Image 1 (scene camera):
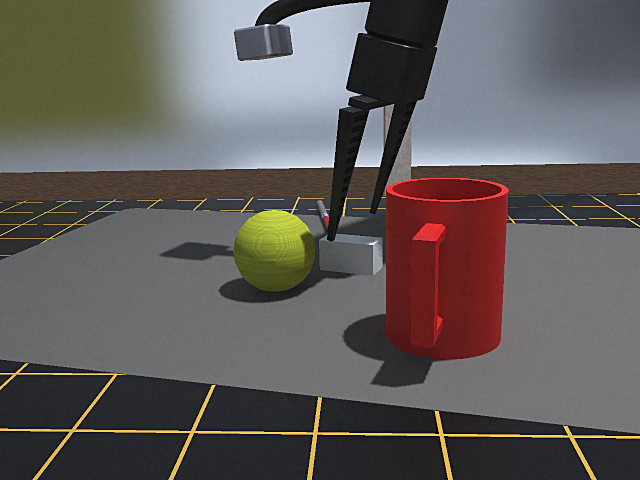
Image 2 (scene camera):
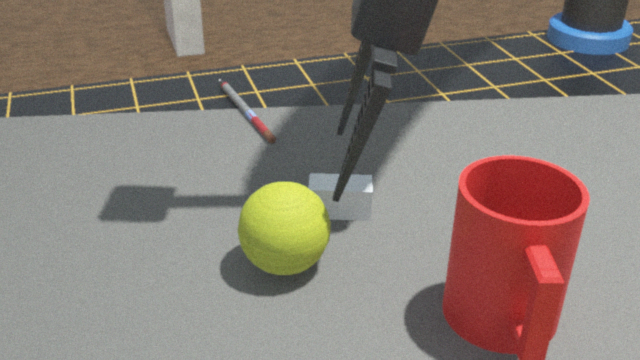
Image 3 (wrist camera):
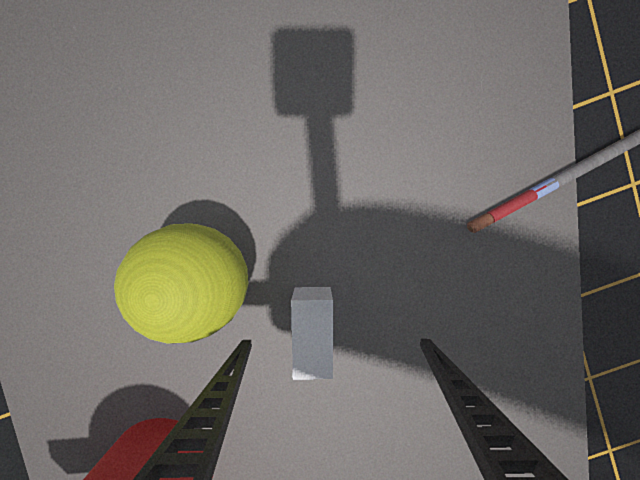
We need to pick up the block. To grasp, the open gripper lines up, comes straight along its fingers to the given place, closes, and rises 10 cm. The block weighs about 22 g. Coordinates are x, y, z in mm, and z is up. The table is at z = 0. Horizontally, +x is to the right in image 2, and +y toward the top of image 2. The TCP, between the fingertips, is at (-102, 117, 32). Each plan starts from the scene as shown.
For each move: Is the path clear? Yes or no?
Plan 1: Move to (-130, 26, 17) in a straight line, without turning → No
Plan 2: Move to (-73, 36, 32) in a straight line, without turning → Yes
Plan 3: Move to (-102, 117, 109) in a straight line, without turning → Yes
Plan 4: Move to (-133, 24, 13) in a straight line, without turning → No
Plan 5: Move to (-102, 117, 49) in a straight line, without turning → Yes
